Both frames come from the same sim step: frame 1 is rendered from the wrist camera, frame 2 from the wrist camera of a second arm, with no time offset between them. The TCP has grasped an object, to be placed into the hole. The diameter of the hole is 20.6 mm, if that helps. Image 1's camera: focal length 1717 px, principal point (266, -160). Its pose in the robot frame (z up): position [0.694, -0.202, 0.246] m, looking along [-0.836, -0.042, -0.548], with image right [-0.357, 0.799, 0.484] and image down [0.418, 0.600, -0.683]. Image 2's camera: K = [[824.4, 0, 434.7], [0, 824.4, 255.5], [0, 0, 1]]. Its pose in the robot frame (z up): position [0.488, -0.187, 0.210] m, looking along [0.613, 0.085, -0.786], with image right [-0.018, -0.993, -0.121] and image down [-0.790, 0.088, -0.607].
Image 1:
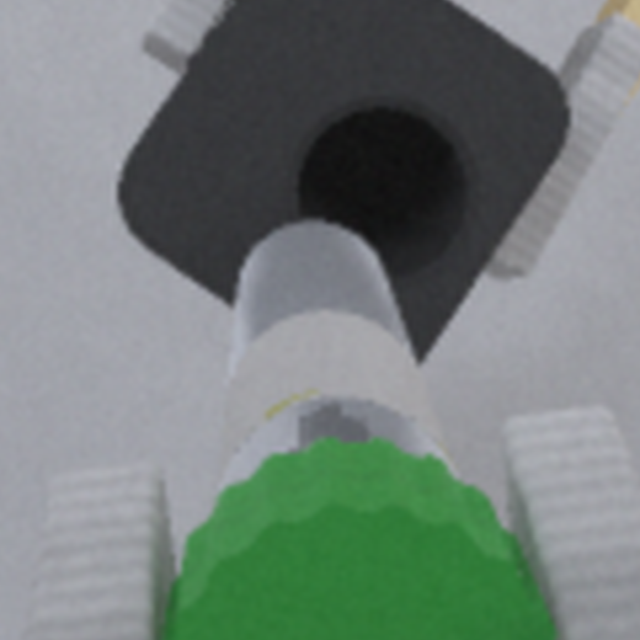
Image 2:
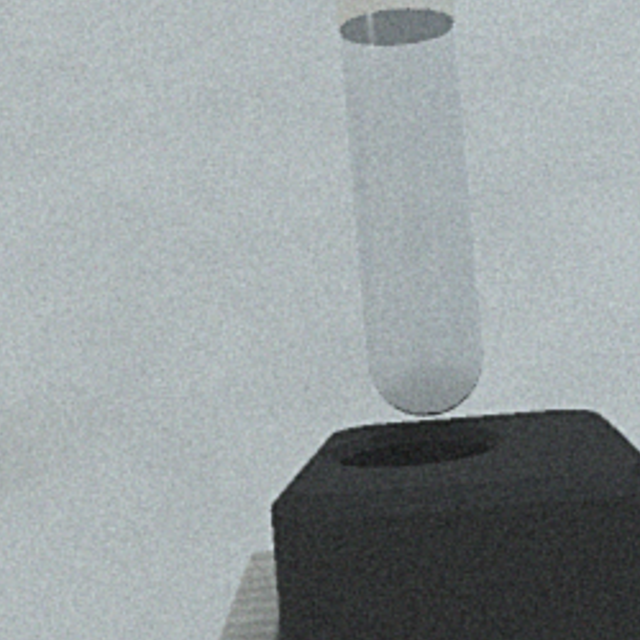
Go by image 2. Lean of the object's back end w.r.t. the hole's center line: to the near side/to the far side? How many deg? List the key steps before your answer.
Tip at (429, 414)
50 mm back along its center line: (401, 78)
If it were straight, that would be at (401, 78)
The difference has a component of 0.0 px to the near side
At about 1.66 px/mm, that's 0.0 / 1.66 = 0.0 mm
Its back end leans asin(0.0 / 50) = 0° that way
Answer: 0°
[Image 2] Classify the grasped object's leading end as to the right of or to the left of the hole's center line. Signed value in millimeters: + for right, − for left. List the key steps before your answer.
Tip at (429, 414), hole at (415, 445)
Gap along the axis ≈ 1.8 mm
Pushed straight in, it lands at (430, 426)
Its miss has a component of 16.6 px right
Scale that way ≈ 7.19 px/mm
Offset = 16.6 / 7.19 = 2.3 mm
Answer: +2.3
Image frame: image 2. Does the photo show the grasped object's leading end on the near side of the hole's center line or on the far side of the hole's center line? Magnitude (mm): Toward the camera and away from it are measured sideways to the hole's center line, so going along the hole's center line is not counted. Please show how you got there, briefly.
Tip at (429, 414), hole at (415, 445)
Gap along the axis ≈ 1.8 mm
Pushed straight in, it lands at (430, 426)
Its miss has a component of 17.8 px to the far side
Scale that way ≈ 1.33 px/mm
Offset = 17.8 / 1.33 = 13.4 mm
Answer: 13.4 mm to the far side
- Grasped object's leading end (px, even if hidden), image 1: (311, 285)
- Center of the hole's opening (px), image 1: (382, 195)
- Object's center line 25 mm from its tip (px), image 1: (316, 331)
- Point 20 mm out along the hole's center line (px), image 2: (402, 293)
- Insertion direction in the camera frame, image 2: [0.09, 1.00, -0.03]
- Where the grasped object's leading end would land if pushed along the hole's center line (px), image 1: (310, 282)
